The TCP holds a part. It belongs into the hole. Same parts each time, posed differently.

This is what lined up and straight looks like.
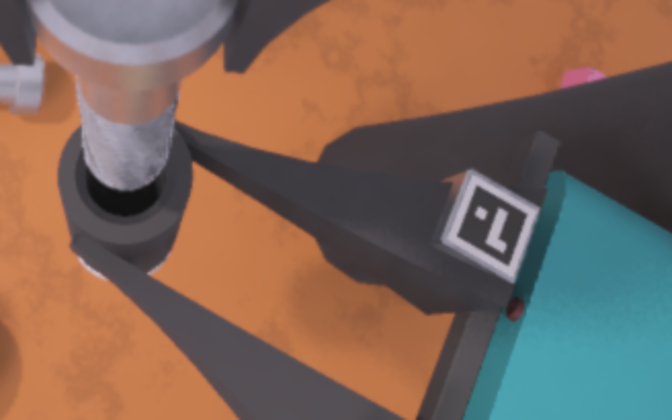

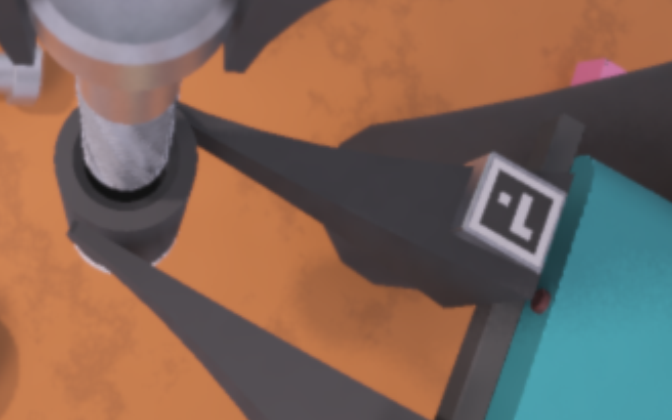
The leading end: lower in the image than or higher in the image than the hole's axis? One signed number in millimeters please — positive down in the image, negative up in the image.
0.2
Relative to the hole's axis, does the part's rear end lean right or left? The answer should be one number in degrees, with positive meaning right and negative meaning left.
0
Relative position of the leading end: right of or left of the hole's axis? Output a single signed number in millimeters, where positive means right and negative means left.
0.0
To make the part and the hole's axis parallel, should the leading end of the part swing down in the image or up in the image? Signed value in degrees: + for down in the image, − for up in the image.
0

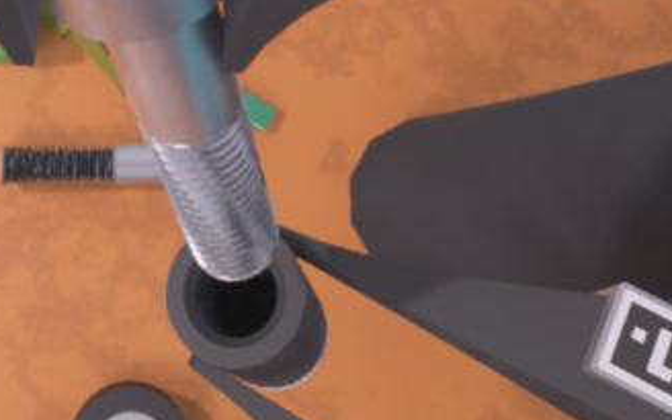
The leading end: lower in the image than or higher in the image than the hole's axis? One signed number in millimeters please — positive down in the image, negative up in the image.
-4.6
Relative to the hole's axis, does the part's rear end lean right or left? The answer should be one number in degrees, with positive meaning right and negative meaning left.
1
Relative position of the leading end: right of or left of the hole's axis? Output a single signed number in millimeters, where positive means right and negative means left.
4.7
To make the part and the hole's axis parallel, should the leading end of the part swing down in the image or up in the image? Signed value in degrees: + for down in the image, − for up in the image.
-14

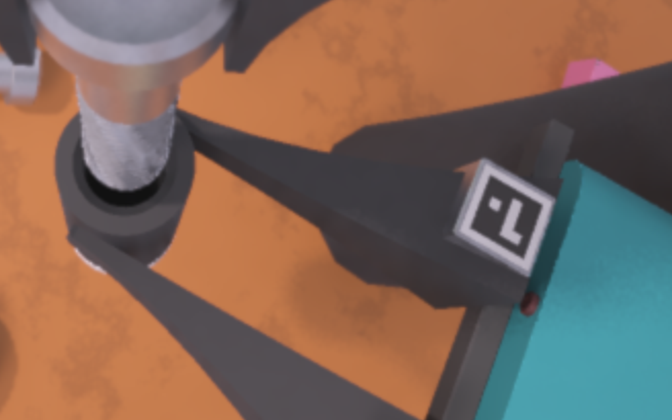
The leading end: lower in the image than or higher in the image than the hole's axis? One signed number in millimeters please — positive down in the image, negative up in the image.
0.1
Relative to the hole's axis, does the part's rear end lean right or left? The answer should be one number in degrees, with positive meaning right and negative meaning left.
0
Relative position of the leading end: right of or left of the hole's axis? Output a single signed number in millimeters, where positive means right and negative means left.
0.1
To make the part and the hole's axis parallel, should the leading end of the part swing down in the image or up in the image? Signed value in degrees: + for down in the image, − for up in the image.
0

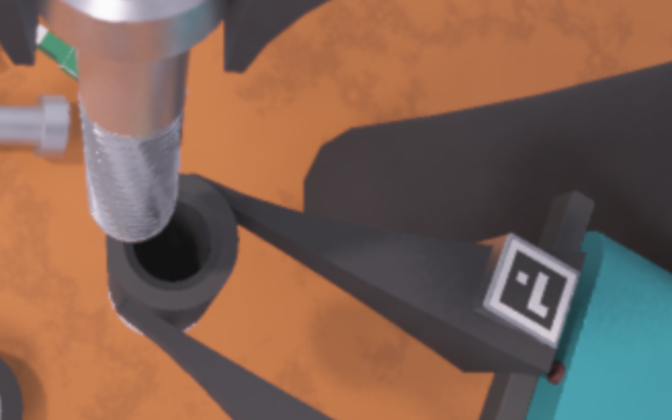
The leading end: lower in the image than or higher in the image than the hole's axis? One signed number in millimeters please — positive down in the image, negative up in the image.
-1.4
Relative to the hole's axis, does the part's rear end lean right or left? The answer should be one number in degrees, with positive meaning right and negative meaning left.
-1
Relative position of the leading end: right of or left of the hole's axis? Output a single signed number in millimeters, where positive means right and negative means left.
-8.9
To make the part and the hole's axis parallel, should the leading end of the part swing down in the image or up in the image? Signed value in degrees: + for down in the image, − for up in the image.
-9
